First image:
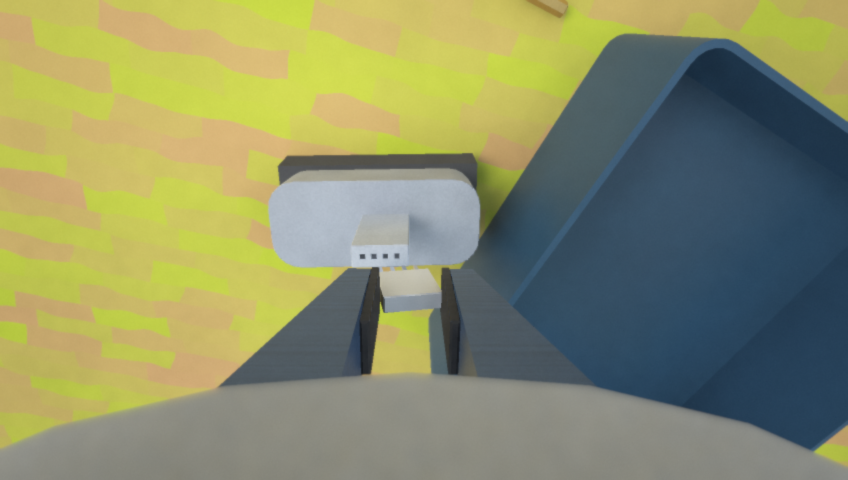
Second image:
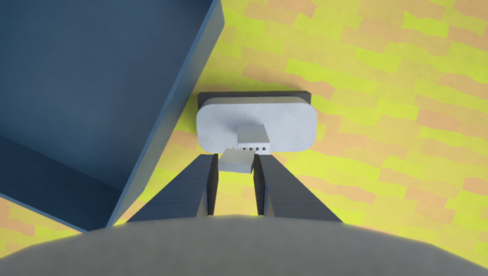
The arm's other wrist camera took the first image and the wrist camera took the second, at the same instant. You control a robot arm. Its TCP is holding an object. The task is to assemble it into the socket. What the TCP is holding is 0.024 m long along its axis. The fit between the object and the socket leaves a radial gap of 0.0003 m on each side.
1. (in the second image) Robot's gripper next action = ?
Tilt the object's back end 11 deg right, pivoting on its tip. Move the object 5 mm right and 3 mm away from the camera. Then slide it straight in.
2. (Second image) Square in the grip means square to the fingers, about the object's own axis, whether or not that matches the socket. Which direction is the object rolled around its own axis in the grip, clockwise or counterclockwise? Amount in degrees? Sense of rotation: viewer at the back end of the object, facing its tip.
0 deg
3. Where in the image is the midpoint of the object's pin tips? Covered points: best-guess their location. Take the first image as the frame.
[397, 267]
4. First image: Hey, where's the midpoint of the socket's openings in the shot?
[379, 256]
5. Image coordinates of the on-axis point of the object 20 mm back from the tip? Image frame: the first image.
[410, 295]
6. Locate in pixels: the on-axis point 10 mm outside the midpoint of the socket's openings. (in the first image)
[377, 268]
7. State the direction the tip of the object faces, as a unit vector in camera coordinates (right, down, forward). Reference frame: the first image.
[-0.22, -0.31, 0.93]
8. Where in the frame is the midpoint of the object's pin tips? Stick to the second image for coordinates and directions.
[243, 148]
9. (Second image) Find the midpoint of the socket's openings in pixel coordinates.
[254, 149]
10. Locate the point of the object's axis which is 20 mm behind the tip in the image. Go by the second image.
[236, 163]
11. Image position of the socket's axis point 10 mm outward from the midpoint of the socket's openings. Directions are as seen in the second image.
[255, 156]
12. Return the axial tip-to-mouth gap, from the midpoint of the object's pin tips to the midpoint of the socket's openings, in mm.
4 mm
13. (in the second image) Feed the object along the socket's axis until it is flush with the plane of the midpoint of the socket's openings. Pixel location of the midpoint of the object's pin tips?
[243, 145]
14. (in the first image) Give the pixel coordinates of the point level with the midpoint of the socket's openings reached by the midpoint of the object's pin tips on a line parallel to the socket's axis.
[397, 262]
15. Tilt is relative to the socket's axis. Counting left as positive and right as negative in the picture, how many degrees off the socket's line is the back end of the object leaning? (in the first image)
-11°
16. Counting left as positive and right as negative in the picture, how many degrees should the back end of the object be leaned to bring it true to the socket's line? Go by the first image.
11°
